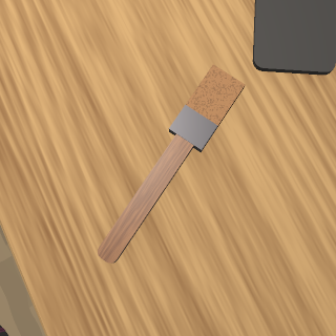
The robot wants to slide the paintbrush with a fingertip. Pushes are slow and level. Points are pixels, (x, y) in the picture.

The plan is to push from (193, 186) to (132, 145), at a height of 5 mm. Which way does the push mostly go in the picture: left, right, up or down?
left

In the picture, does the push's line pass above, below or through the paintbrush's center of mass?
Below it

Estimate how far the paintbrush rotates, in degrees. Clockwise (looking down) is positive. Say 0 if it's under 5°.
33
